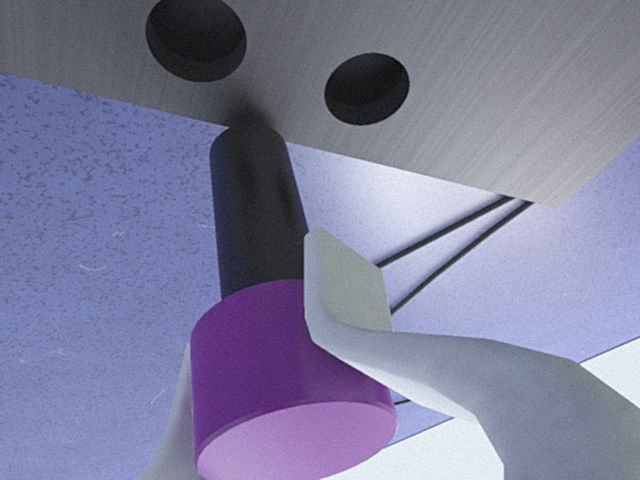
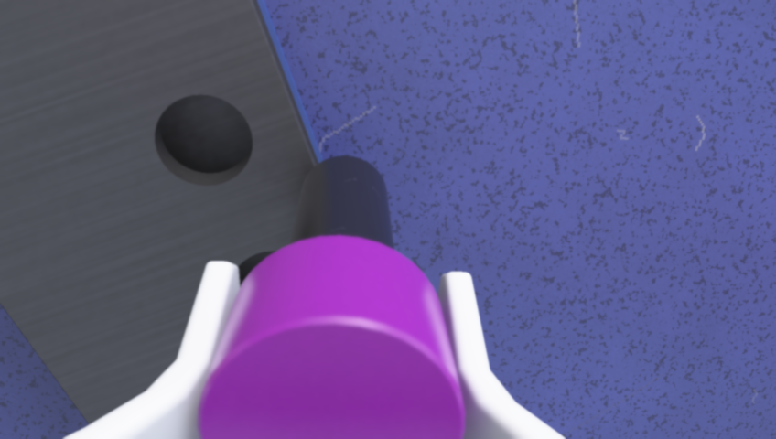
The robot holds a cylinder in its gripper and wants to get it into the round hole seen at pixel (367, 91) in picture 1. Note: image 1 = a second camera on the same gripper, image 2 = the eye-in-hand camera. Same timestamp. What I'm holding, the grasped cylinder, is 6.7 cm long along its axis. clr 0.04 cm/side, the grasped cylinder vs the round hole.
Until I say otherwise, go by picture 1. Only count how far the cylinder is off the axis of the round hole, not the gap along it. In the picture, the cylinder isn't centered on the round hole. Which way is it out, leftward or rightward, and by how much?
Leftward, 27.7 mm
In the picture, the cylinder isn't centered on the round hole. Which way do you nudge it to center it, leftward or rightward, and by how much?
Rightward, 27.7 mm
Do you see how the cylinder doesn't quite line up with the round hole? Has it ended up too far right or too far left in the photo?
It's ended up too far left.
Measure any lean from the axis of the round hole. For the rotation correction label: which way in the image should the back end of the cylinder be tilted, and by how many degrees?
Left, 6°
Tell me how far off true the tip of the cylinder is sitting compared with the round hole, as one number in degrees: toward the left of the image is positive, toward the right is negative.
6°
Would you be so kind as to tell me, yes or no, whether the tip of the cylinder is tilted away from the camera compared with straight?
Yes
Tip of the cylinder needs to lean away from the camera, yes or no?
No
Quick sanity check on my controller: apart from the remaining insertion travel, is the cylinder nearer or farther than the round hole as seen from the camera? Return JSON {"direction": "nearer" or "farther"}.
{"direction": "farther"}
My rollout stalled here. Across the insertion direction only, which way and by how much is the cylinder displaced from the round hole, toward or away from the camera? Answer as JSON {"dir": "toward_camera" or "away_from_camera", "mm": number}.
{"dir": "away_from_camera", "mm": 10.5}
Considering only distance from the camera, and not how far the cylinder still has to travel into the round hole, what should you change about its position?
Move it closer to the camera
